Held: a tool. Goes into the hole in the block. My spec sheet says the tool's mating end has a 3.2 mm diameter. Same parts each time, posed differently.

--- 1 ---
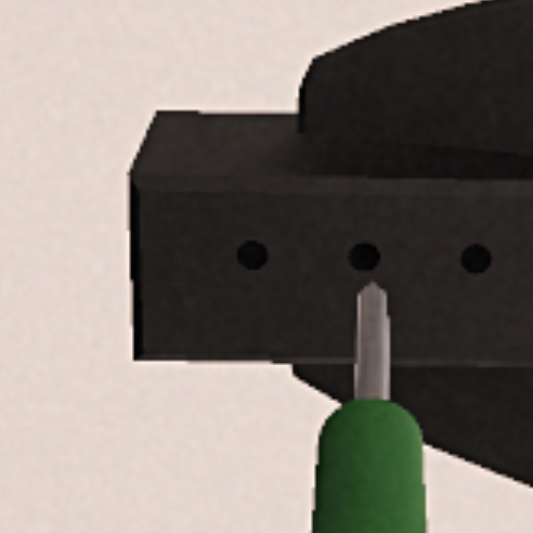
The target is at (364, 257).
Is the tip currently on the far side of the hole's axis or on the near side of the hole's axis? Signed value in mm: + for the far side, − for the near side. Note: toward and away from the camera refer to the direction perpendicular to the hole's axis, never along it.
-0.4

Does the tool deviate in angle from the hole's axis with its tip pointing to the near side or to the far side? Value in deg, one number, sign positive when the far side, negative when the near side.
0

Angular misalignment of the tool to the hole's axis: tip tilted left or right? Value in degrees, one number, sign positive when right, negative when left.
0
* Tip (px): (372, 283)
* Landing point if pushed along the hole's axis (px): (373, 254)

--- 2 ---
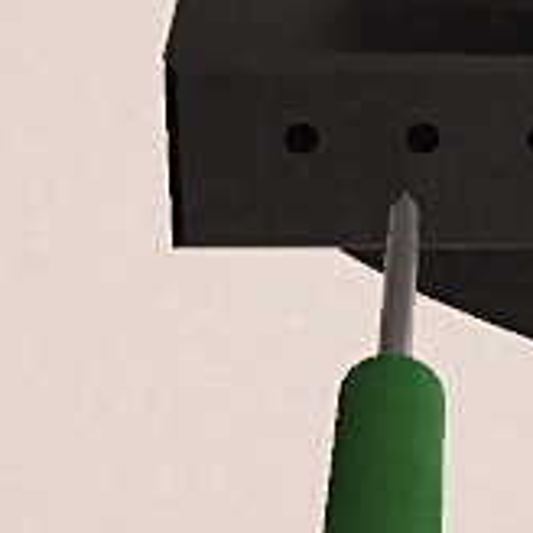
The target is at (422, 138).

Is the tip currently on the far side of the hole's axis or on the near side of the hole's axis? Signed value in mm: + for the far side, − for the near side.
6.3

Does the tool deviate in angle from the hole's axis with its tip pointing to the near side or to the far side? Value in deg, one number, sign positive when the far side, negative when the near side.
1

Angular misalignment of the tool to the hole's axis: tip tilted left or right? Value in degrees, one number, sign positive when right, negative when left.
3
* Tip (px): (406, 194)
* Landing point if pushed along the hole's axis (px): (406, 193)

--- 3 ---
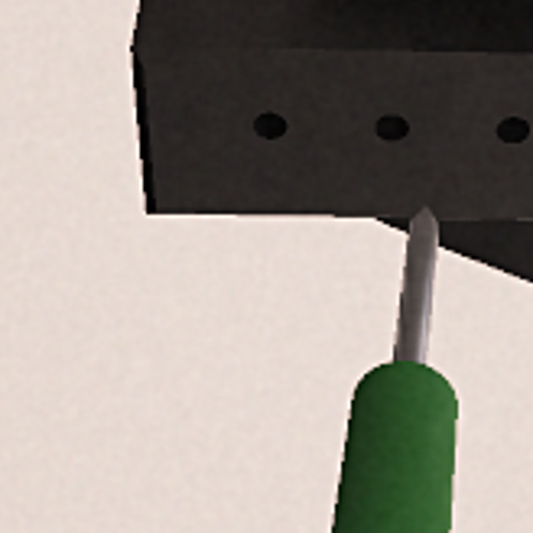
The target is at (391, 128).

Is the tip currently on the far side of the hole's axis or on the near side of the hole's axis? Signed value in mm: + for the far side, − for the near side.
8.8

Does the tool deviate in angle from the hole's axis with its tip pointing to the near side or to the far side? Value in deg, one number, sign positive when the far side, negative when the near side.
16

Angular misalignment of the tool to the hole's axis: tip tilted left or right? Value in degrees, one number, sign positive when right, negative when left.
3
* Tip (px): (426, 208)
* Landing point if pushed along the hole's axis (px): (425, 190)

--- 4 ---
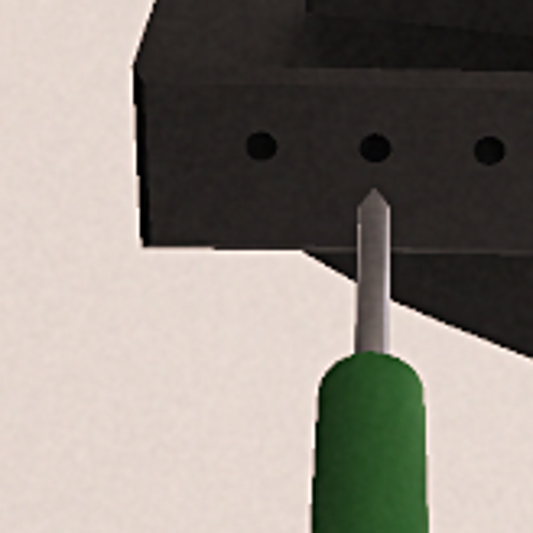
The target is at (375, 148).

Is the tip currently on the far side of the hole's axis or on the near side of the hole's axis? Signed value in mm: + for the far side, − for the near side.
0.0

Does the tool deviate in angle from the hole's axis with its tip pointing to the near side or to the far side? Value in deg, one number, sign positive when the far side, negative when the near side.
0

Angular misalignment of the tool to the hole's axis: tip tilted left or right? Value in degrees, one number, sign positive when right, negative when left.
0
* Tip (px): (374, 190)
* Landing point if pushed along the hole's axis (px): (375, 148)

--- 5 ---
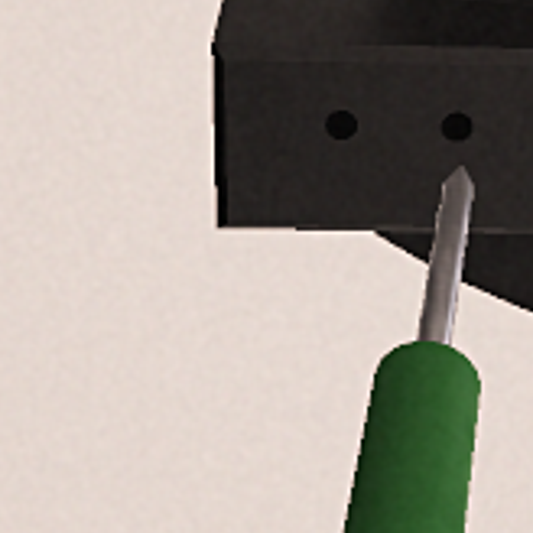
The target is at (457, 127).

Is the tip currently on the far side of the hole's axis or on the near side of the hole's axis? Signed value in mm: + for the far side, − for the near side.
-0.1

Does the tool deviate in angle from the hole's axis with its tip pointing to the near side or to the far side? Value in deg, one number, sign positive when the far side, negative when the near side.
-2

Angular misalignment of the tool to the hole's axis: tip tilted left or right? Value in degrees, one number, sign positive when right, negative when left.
6
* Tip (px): (461, 167)
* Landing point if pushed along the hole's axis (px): (458, 126)

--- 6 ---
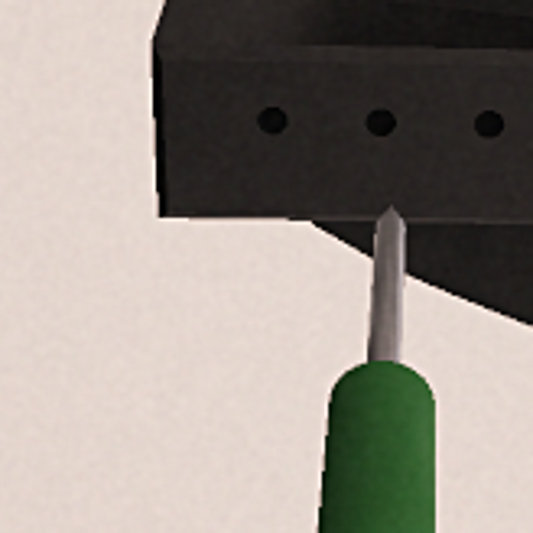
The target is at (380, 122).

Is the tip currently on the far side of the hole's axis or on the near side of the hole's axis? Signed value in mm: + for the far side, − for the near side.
0.2

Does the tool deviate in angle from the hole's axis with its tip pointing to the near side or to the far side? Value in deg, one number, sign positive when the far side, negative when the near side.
2

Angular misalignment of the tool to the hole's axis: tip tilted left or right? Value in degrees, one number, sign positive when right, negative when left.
1
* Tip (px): (391, 208)
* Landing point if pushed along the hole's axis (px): (391, 124)

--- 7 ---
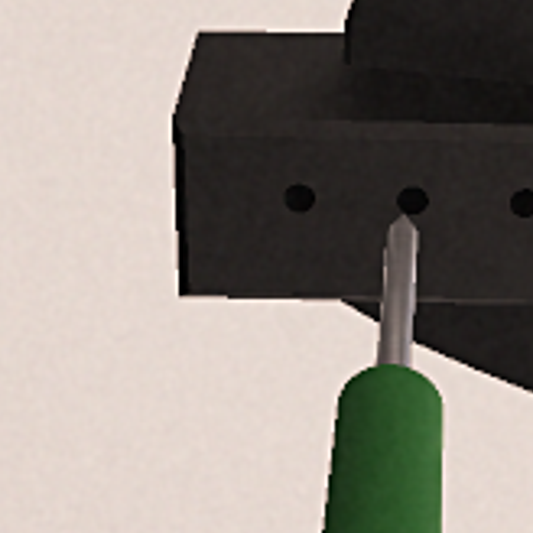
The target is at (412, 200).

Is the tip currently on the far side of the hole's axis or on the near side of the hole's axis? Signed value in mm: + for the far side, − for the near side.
-3.0

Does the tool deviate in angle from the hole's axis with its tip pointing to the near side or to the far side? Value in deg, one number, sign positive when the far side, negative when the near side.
2

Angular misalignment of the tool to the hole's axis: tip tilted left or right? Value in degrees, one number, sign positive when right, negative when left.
2
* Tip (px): (403, 216)
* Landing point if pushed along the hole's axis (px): (403, 176)

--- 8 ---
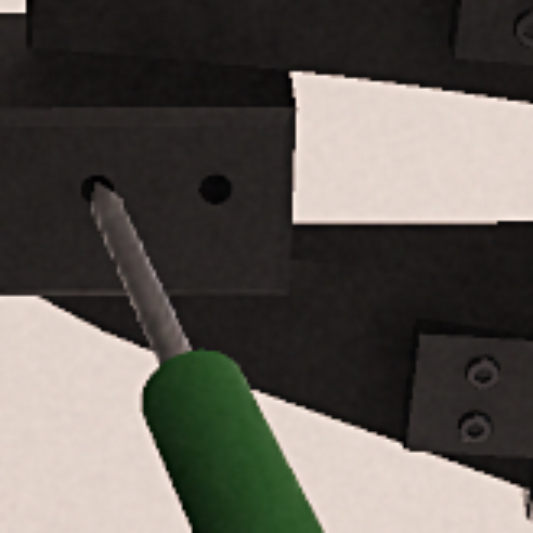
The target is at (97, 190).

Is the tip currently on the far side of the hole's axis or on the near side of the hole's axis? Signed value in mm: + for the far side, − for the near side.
-2.9

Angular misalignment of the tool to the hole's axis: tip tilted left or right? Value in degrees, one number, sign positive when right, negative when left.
-13
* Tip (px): (96, 184)
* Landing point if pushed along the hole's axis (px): (97, 166)
